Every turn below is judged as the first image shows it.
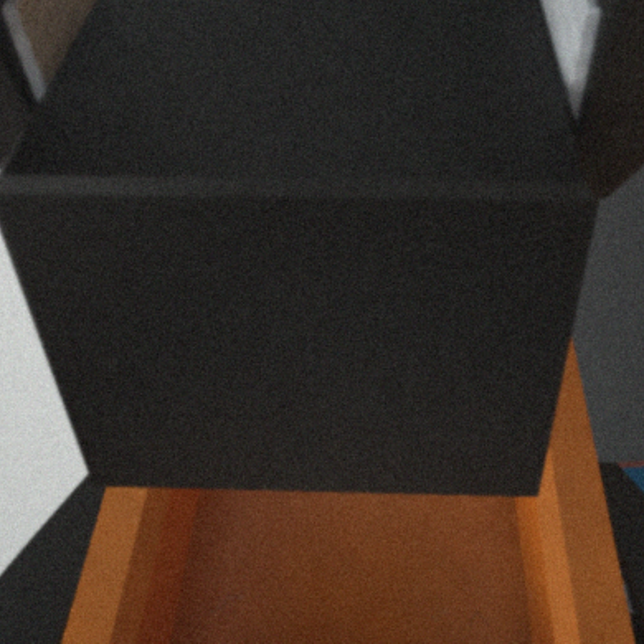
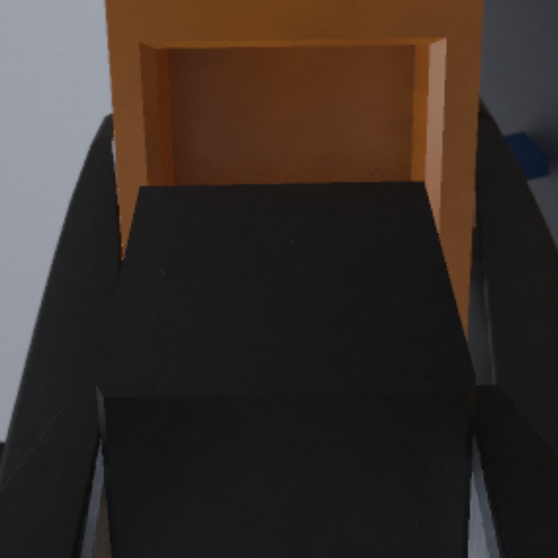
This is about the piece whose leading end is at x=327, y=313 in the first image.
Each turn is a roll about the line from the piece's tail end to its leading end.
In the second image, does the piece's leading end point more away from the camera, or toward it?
Away
